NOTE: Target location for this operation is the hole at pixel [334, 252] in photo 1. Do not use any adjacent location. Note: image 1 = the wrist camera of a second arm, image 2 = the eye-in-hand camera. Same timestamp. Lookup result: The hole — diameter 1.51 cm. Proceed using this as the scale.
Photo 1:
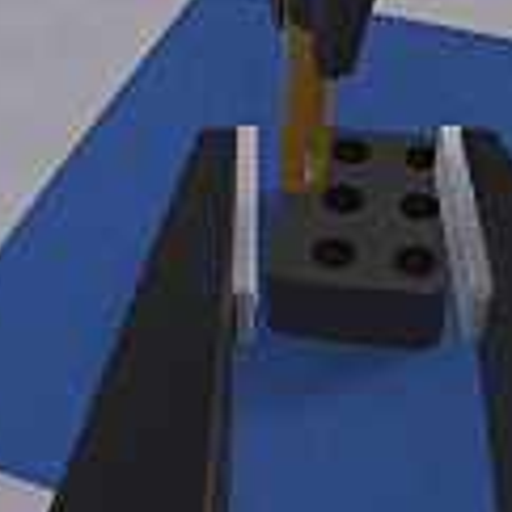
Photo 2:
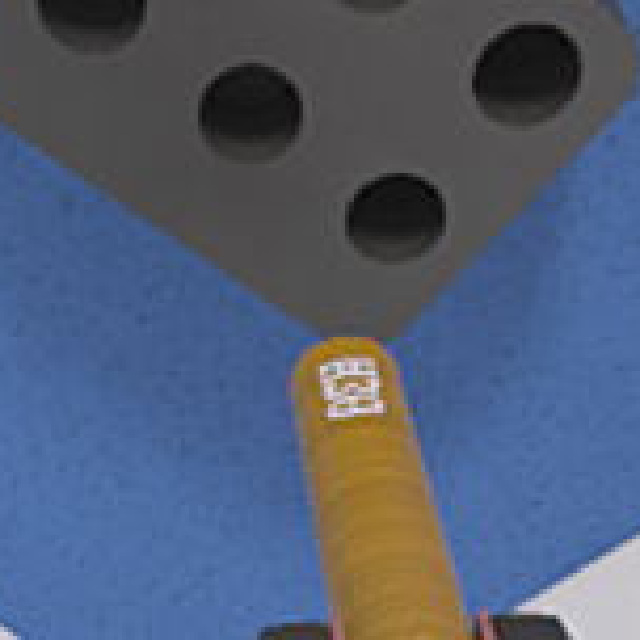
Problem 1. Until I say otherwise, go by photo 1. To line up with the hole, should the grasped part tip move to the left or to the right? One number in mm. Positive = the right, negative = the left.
11.6
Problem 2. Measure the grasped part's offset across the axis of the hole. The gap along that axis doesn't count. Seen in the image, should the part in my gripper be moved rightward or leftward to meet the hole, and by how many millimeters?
Rightward, 11.6 mm
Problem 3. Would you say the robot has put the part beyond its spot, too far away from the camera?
Yes
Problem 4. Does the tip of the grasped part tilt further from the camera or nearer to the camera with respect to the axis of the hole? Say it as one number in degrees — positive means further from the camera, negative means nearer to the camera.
4.0
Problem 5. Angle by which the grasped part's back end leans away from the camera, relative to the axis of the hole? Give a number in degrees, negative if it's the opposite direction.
-4.0
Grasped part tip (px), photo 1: [300, 176]
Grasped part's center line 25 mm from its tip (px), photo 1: [305, 118]
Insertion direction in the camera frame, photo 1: [0.01, 0.74, 0.67]
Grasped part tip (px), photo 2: [343, 382]
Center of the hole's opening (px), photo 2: [395, 219]
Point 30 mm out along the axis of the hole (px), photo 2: [412, 327]
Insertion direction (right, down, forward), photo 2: [0.05, -0.66, 0.75]
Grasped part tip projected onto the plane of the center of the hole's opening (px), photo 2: [334, 269]
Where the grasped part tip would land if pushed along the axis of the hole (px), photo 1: [299, 244]
